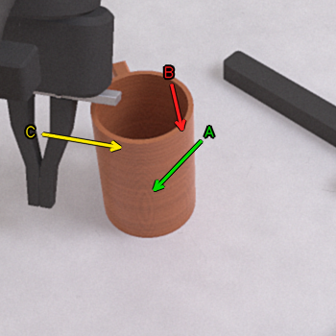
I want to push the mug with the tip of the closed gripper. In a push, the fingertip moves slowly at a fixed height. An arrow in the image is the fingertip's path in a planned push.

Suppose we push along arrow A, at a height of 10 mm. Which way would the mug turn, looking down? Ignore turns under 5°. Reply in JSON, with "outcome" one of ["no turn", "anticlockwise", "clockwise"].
{"outcome": "clockwise"}
